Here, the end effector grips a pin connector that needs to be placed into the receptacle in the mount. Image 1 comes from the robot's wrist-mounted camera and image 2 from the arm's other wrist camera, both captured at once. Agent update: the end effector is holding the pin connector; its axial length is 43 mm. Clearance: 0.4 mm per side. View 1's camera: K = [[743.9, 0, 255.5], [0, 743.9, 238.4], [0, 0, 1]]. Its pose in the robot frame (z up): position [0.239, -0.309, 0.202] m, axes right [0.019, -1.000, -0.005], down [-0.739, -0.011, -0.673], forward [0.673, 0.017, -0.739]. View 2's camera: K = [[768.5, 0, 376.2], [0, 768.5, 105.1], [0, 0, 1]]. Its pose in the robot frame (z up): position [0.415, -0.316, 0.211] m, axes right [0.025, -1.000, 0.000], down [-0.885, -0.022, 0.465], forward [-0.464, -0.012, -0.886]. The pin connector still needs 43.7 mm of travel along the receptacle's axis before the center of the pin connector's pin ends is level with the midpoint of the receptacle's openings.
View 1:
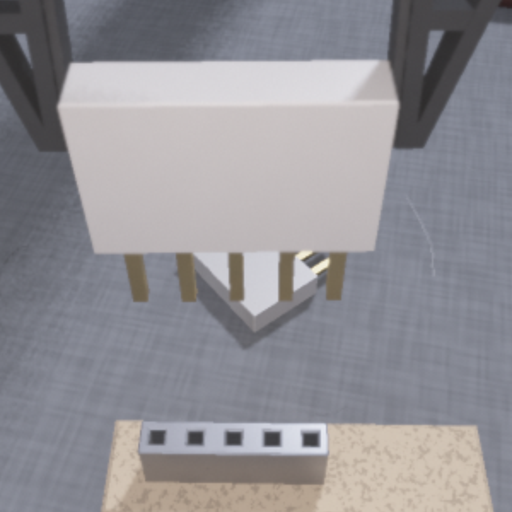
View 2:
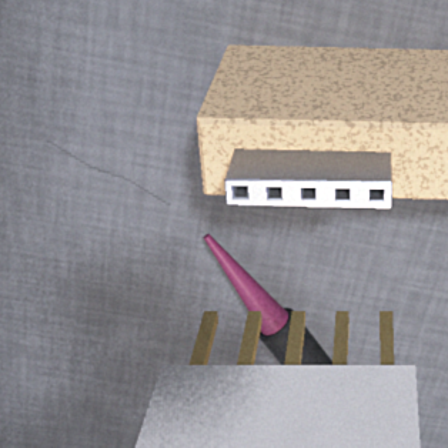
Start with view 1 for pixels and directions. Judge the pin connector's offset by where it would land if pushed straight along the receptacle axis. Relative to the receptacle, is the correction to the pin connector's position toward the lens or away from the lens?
Toward the lens
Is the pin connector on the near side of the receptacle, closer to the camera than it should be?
No
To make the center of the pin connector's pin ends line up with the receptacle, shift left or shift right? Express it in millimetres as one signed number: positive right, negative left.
-2
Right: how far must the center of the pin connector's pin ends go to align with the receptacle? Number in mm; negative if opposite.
-2
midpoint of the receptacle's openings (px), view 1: (233, 437)
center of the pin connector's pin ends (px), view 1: (237, 295)
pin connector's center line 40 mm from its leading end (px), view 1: (229, 101)
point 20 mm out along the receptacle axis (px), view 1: (230, 386)
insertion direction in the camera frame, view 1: [0.01, 0.67, 0.74]
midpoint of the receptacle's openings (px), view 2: (308, 194)
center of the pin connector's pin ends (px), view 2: (298, 316)
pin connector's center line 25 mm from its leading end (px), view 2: (284, 430)
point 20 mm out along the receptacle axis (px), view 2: (301, 247)
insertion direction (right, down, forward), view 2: [0.00, -0.46, 0.89]
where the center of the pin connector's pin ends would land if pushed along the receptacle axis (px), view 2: (315, 183)
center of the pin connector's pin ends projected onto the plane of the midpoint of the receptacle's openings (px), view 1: (242, 423)
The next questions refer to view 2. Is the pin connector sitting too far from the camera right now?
No
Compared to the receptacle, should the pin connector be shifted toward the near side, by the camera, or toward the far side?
Toward the far side, 3 mm.
